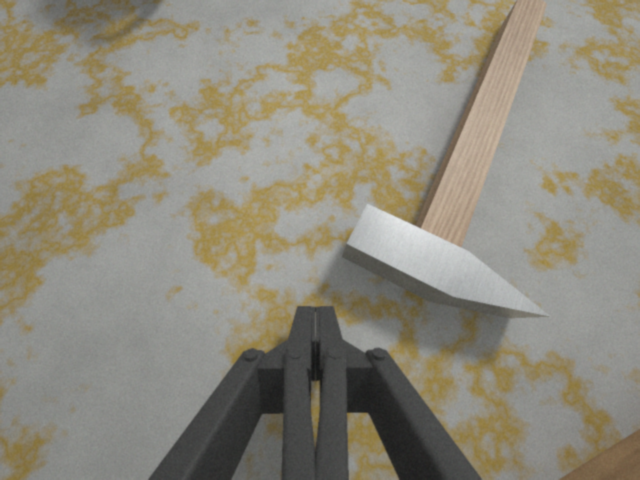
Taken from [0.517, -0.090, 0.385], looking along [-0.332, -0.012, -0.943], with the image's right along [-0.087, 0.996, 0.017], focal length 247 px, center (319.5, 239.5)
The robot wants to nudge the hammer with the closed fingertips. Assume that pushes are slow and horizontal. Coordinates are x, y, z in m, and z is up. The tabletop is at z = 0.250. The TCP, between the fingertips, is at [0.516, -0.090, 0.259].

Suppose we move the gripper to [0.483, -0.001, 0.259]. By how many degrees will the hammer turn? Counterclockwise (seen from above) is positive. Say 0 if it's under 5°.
22
